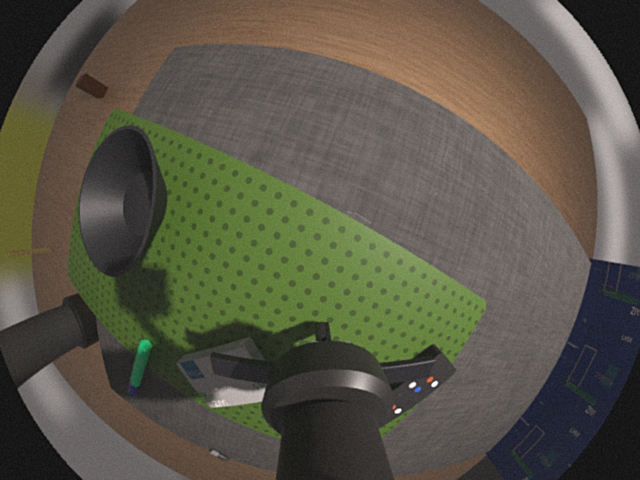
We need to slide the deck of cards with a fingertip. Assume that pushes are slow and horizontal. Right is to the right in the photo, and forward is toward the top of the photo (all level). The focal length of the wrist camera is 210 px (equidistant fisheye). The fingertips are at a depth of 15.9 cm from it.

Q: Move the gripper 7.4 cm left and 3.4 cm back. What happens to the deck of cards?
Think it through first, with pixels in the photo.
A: The push goes from (321, 328) to (239, 357).
In the photo, it goes mostly left.
The center of mass is at (227, 377).
The push's line passes above the center of mass.
Pushing left, above the center of mass, turns it counterclockwise.
Answer: It slides, and turns counterclockwise by about 10° (seen from above).
